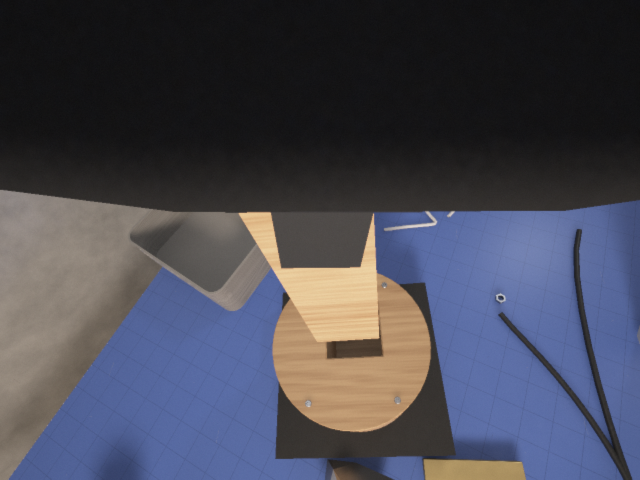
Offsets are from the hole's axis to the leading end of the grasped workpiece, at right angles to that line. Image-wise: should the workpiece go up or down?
Up
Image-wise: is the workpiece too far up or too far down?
Too far down
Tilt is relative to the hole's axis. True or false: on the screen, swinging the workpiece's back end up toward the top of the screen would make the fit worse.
True
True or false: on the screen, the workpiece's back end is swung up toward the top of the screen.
True
